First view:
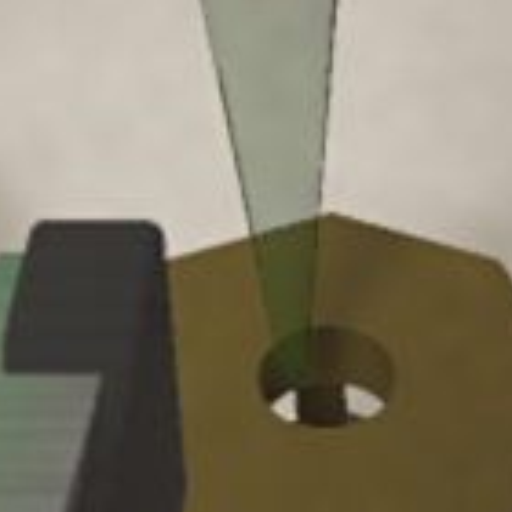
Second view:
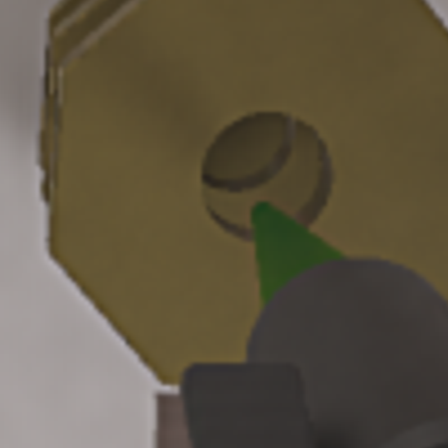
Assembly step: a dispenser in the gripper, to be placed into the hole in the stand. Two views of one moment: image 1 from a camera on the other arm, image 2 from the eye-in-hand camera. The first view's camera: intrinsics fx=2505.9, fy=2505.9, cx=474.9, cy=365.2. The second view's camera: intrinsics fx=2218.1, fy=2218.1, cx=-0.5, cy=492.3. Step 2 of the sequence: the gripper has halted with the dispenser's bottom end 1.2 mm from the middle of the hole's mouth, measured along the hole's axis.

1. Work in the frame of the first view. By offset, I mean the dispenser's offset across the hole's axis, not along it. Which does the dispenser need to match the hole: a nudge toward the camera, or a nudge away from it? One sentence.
It needs a nudge away from the camera.
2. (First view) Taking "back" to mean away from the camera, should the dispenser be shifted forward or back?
back
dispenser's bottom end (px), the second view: [263, 213]
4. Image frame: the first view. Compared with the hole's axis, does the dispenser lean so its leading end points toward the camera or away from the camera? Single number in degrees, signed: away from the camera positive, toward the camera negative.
1.2
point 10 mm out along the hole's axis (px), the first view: [324, 296]
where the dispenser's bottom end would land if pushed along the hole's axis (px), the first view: [293, 384]
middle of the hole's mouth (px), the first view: [326, 376]
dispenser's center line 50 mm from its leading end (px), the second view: [351, 360]
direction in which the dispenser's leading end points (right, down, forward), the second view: [-0.01, -0.33, 0.95]
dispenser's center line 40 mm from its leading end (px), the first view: [271, 24]
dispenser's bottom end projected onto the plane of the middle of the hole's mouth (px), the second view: [261, 211]
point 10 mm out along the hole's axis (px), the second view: [279, 197]
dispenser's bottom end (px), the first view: [293, 375]
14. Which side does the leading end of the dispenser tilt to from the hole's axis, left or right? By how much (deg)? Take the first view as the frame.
right, 0.9°
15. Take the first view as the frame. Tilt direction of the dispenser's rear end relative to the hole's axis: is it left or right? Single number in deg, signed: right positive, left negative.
-0.9
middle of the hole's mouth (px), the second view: [266, 178]
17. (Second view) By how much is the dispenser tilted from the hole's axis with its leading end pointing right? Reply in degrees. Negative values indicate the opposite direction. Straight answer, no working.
-0.7
